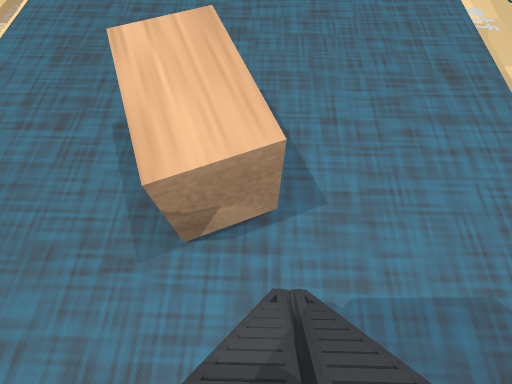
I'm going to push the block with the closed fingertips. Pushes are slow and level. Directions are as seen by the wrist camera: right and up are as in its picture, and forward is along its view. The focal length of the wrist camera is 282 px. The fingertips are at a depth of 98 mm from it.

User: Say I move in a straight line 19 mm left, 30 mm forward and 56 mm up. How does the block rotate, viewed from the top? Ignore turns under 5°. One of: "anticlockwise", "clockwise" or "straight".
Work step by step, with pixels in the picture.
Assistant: The push goes from [288, 301] to [240, 152].
In the picture, it goes mostly up.
The center of mass is at [197, 125]. Projected to the push's height, it's at [195, 116].
The push's line passes right of the center of mass.
Pushing up, right of the center of mass, turns it counterclockwise.
Answer: anticlockwise
